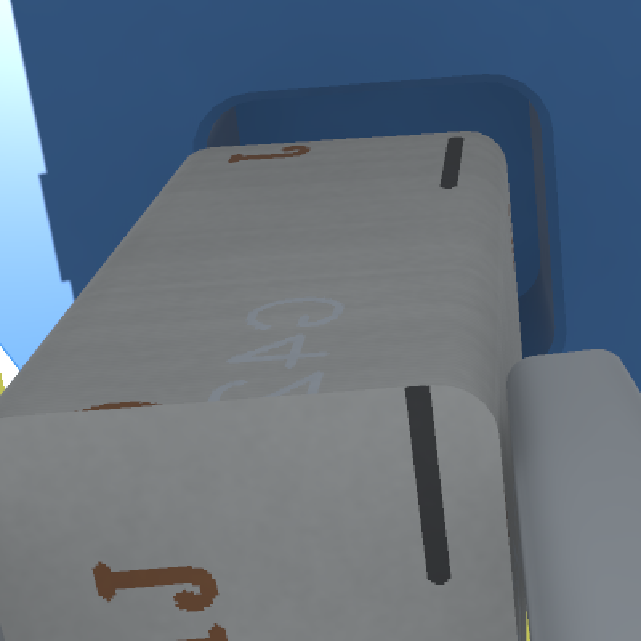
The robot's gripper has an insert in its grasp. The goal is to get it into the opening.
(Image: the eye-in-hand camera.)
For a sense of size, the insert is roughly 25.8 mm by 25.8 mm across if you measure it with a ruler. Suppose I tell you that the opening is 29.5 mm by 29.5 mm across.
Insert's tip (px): (358, 289)
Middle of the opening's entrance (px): (388, 249)
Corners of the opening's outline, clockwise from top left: (196, 107), (538, 80), (558, 374), (247, 408)
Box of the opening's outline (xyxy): [196, 80, 558, 408]
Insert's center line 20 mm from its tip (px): (322, 412)
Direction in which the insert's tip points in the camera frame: [-0.08, -0.35, 0.93]
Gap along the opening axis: 12 mm
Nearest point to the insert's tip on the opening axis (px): (384, 302)
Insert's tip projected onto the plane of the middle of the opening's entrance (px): (365, 237)
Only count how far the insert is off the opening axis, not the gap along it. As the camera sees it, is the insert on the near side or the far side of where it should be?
the near side
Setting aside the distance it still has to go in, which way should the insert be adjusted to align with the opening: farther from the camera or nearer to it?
Farther
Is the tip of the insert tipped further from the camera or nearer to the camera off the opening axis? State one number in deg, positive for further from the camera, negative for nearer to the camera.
-1
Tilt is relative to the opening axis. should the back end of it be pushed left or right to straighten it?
right
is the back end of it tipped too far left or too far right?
left
